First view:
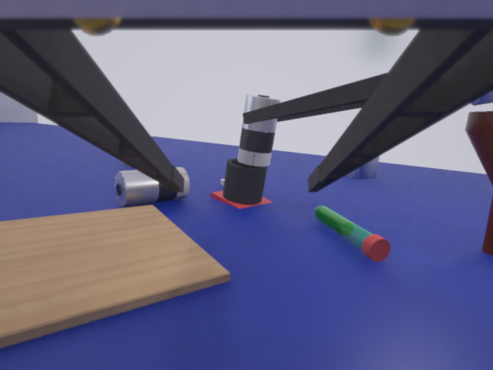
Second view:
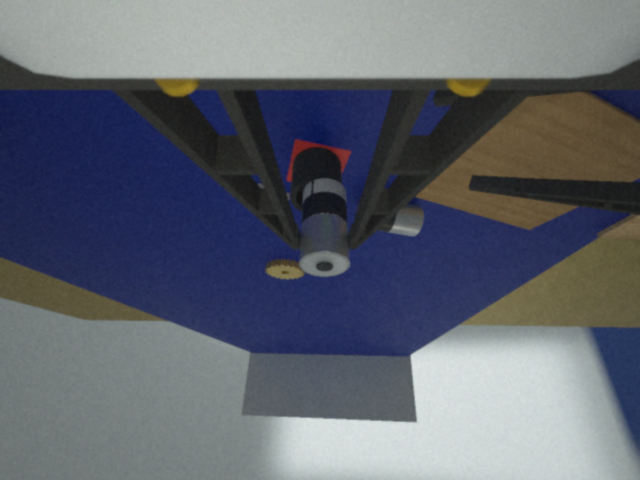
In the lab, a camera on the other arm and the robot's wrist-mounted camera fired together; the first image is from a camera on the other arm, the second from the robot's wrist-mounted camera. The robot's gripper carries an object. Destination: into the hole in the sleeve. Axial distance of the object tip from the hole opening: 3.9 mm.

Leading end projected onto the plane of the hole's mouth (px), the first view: (252, 167)
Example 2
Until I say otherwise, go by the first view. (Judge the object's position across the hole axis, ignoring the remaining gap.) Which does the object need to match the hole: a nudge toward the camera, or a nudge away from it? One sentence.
It needs a nudge away from the camera.
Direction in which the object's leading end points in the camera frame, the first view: [-0.14, 0.94, 0.30]
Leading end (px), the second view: (324, 193)
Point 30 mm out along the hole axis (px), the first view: (252, 127)
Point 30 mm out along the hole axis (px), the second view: (315, 237)
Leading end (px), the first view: (253, 162)
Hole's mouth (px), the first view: (247, 163)
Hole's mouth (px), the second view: (316, 198)
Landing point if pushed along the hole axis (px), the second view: (324, 188)
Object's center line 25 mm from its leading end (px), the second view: (324, 226)
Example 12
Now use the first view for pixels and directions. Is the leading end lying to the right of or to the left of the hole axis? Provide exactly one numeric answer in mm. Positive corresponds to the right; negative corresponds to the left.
4.9
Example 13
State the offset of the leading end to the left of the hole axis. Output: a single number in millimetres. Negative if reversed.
-4.9
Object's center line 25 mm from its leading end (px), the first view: (258, 130)
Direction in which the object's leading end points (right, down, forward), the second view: [0.00, -0.83, 0.55]
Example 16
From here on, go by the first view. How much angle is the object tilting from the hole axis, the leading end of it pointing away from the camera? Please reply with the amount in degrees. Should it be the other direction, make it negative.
0
